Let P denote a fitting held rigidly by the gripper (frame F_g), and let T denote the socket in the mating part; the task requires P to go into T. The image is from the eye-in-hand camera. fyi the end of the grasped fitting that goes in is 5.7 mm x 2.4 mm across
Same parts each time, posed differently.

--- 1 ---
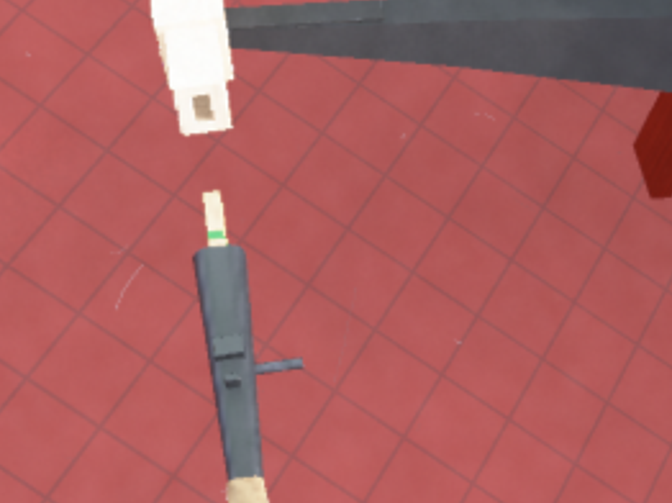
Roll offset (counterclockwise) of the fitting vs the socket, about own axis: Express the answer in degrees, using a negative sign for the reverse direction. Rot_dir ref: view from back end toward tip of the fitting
0
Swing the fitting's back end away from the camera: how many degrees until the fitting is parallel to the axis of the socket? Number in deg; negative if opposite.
0
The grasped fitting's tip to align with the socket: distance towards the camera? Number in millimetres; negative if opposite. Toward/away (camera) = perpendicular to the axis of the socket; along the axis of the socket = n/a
0
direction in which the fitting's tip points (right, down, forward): [-0.13, -0.90, 0.42]
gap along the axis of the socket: 19 mm

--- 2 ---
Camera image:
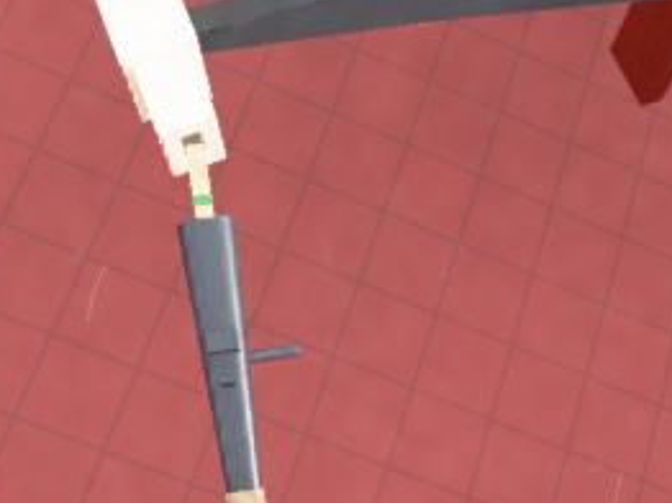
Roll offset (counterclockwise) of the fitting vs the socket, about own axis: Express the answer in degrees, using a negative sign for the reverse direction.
-3
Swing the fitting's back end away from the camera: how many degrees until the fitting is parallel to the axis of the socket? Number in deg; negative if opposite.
-10
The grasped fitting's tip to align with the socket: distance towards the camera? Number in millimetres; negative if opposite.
-4
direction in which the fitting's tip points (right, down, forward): [-0.15, -0.98, 0.13]
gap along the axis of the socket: 3 mm

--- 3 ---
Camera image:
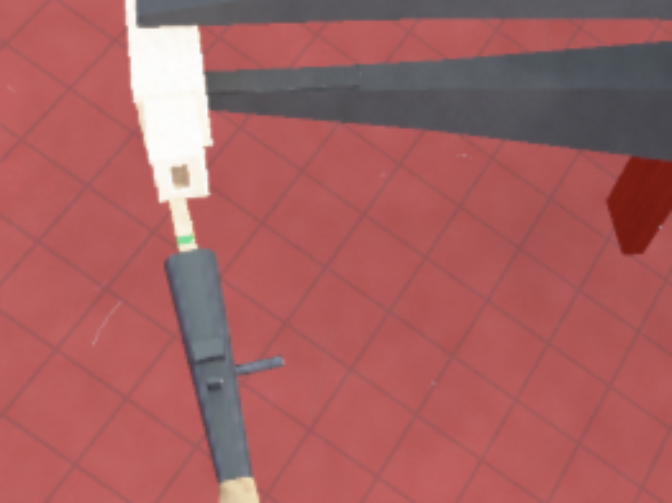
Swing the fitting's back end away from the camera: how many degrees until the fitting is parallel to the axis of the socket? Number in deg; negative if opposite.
0
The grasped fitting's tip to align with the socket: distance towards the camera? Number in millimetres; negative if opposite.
-6
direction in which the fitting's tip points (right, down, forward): [-0.21, -0.89, 0.41]
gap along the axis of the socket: 11 mm

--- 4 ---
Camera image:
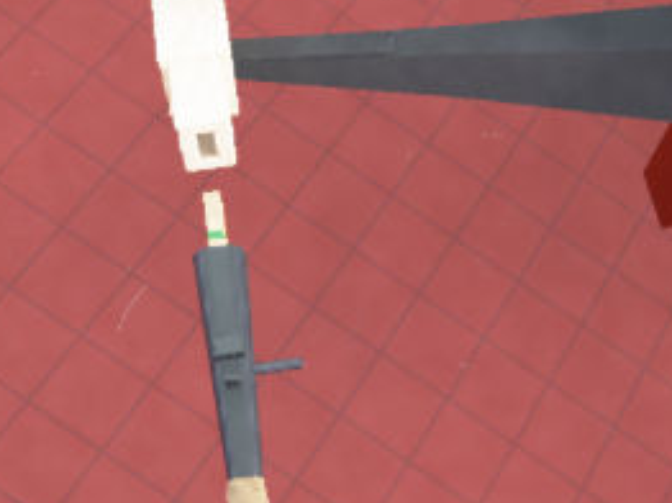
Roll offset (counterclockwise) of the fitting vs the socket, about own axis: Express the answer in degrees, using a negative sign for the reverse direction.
0
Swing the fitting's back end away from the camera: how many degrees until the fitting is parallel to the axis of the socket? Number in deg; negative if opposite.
0
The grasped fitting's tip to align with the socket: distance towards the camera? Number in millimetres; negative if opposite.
0
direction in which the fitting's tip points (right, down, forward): [-0.13, -0.90, 0.42]
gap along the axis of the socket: 11 mm

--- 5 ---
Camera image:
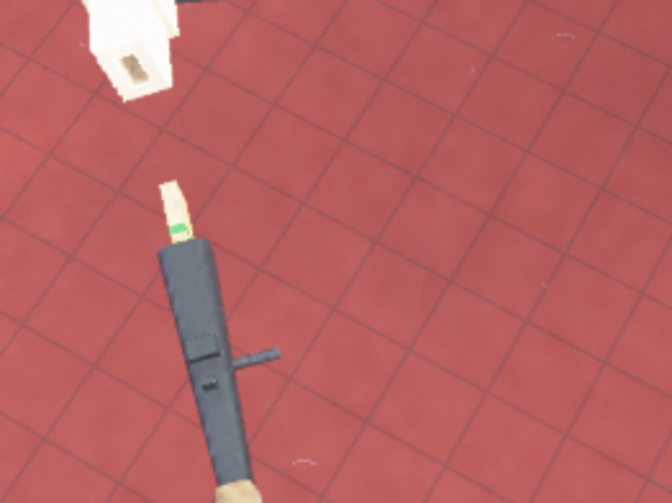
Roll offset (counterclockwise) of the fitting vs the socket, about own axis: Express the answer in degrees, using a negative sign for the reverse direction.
-6
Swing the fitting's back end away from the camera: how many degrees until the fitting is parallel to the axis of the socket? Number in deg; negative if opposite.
-4
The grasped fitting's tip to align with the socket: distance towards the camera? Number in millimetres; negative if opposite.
4
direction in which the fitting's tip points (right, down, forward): [-0.22, -0.92, 0.33]
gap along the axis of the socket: 21 mm

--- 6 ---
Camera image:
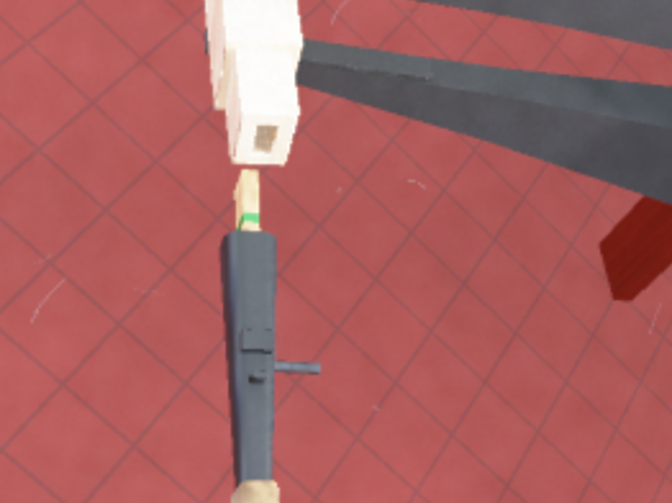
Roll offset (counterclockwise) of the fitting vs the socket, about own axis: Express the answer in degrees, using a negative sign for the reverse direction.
-2
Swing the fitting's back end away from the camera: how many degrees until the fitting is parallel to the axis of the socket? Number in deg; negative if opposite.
-6
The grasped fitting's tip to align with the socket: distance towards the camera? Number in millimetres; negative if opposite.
4
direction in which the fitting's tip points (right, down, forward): [-0.04, -0.95, 0.32]
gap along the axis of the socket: 4 mm

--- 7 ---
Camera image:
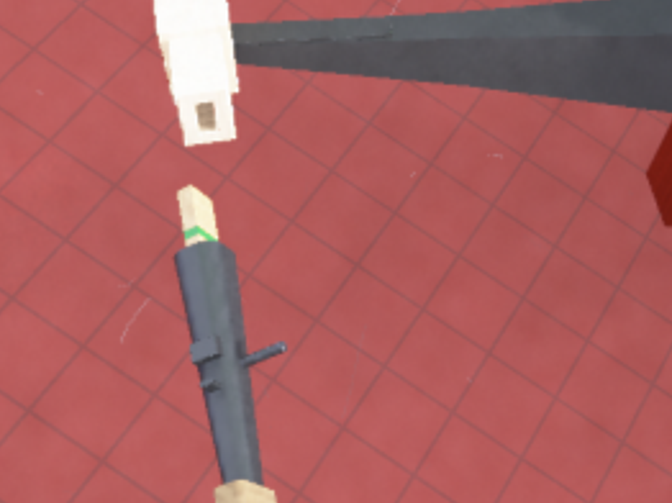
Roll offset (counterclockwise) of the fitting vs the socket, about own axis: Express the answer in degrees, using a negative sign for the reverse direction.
27
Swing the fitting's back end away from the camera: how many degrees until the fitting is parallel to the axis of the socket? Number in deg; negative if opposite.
-6
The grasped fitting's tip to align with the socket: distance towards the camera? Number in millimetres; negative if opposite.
1
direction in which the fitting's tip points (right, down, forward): [-0.18, -0.91, 0.37]
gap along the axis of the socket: 15 mm

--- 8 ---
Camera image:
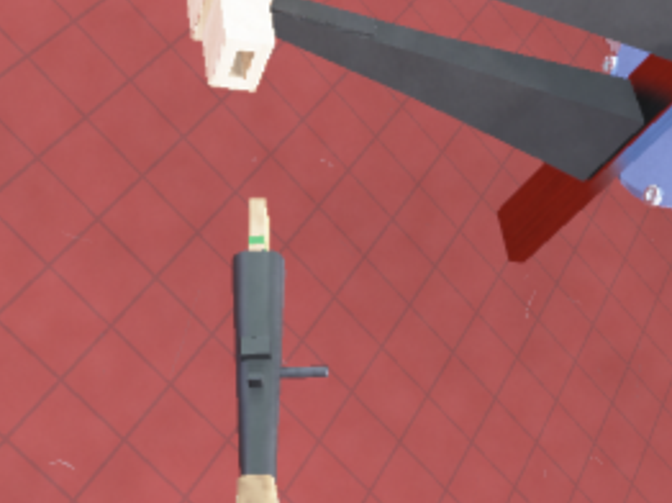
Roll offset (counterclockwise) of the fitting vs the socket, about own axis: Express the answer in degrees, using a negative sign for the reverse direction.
22
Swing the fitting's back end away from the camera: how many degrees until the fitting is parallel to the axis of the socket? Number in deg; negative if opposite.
3
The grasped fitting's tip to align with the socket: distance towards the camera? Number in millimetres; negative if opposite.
1
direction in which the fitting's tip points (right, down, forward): [-0.01, -0.88, 0.47]
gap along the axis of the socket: 29 mm
